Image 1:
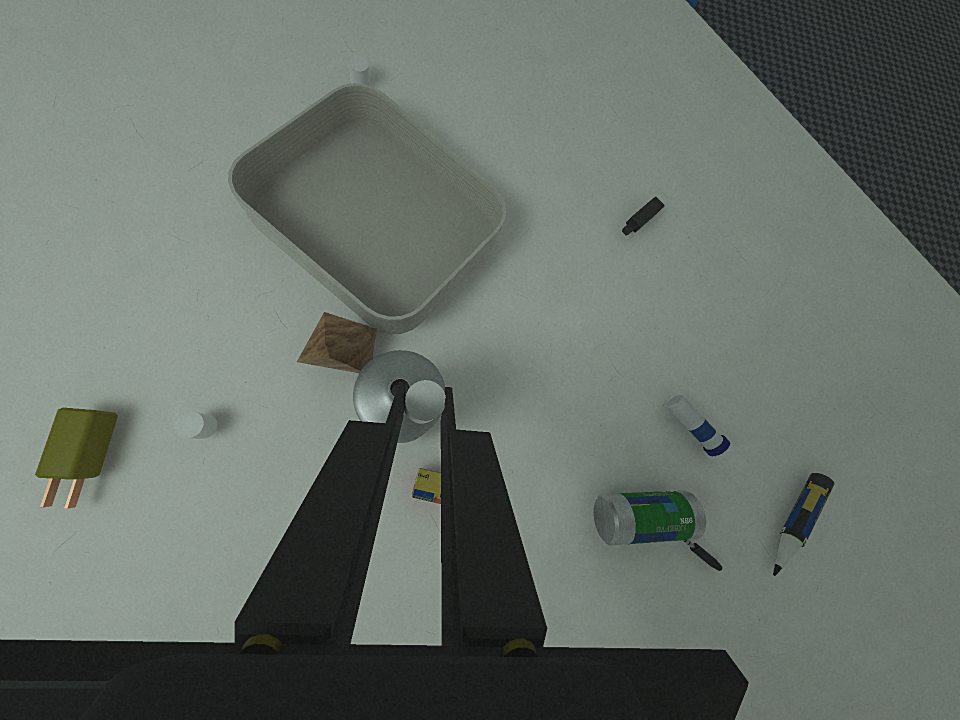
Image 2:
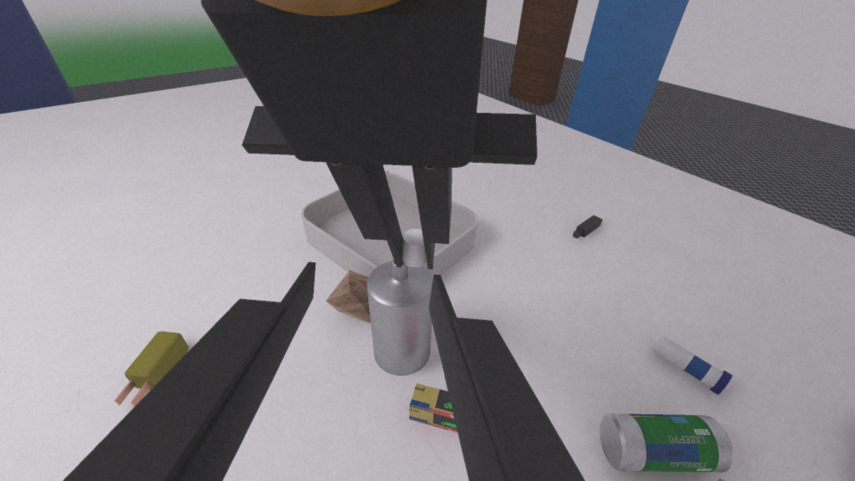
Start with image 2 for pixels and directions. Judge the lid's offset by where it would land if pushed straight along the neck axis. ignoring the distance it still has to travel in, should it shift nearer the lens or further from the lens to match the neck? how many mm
further from the lens, 10.1 mm
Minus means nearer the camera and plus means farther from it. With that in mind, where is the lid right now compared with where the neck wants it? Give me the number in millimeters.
-10.1 mm
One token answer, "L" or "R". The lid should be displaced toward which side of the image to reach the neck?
L
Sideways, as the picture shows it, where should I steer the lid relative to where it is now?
Further left
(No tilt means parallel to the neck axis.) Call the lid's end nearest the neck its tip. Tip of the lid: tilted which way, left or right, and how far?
2° to the left
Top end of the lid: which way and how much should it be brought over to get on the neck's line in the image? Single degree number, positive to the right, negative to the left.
-2°
